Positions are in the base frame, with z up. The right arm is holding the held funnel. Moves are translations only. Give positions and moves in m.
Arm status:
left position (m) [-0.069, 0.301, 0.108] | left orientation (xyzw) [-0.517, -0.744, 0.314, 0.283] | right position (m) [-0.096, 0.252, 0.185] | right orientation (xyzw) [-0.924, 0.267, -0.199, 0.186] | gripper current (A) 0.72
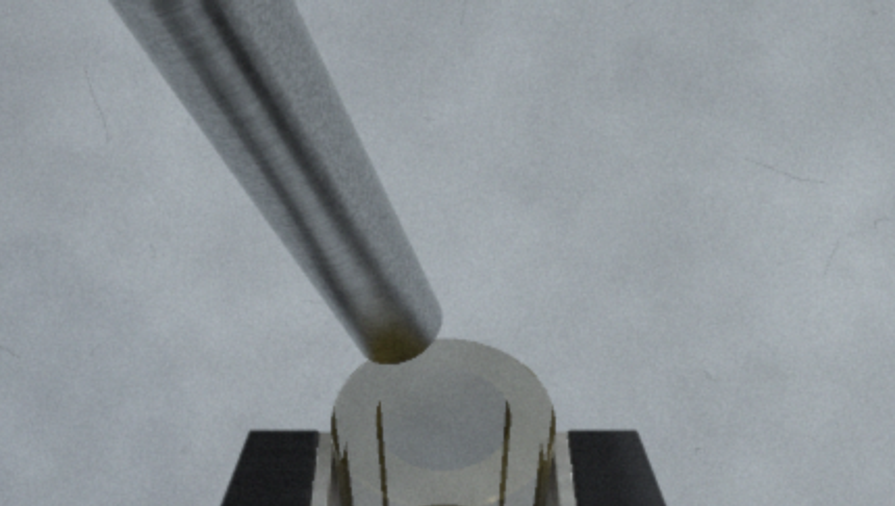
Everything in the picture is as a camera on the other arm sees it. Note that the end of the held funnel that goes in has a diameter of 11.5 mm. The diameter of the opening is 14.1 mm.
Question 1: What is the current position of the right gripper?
[-0.096, 0.252, 0.185]
